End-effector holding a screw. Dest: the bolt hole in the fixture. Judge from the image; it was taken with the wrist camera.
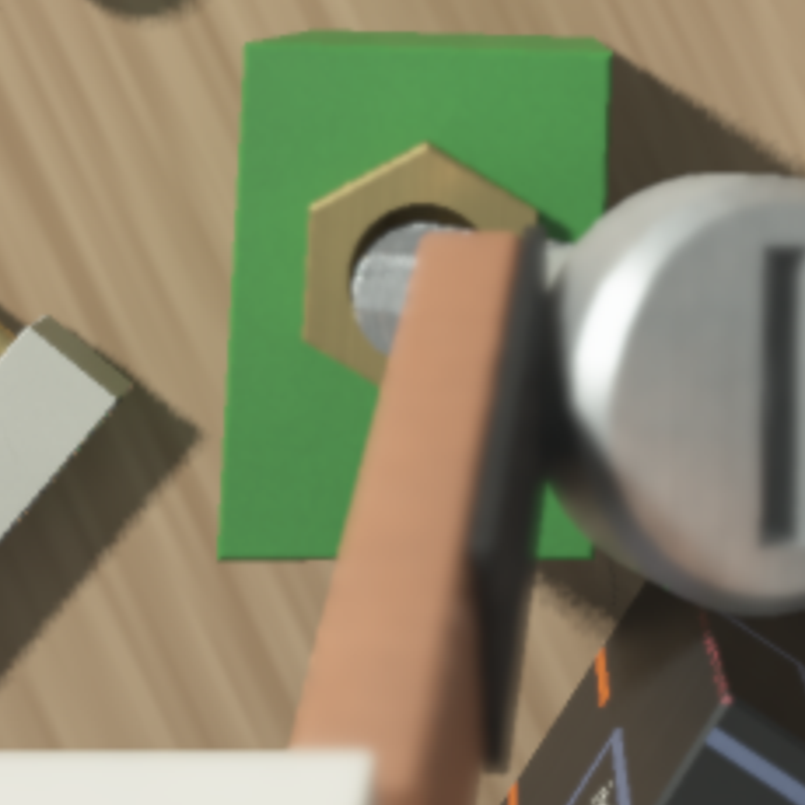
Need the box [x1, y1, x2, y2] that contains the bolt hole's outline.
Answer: [347, 203, 492, 348]

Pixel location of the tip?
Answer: (417, 292)

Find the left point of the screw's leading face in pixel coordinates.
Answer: (352, 295)

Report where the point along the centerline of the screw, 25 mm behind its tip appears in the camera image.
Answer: (502, 316)

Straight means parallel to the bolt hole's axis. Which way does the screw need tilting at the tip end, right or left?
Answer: Right

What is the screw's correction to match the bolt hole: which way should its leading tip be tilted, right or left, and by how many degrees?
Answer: Right, 18 degrees

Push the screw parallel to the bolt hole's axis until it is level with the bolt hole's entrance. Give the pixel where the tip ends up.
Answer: (419, 287)

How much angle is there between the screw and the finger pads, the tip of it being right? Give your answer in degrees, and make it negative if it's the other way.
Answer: -24

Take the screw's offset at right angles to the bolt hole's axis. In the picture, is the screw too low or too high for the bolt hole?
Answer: It's too low in the picture.

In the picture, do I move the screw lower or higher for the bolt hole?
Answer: Move it higher in the picture.

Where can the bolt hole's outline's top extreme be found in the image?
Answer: (421, 202)

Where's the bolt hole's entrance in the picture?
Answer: (420, 275)

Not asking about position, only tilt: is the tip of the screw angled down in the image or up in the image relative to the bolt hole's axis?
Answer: down

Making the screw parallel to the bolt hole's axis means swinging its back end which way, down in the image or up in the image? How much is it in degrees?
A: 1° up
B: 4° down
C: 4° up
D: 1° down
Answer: B

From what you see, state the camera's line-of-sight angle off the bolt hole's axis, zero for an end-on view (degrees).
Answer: 8
